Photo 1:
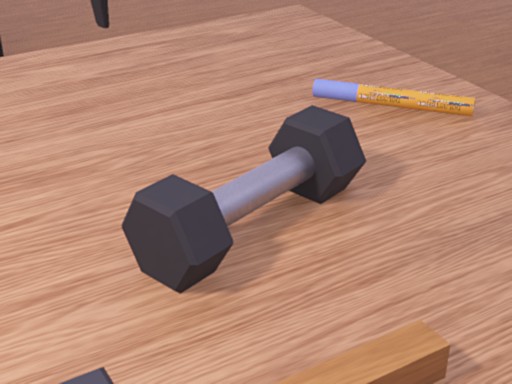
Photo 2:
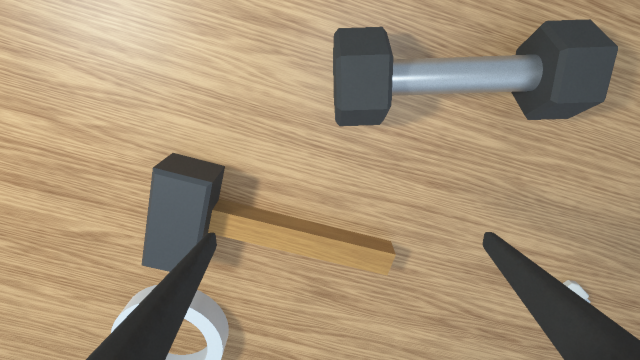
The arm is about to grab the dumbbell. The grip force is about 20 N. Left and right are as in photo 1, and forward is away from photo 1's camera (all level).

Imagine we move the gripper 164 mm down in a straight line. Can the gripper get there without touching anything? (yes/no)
yes
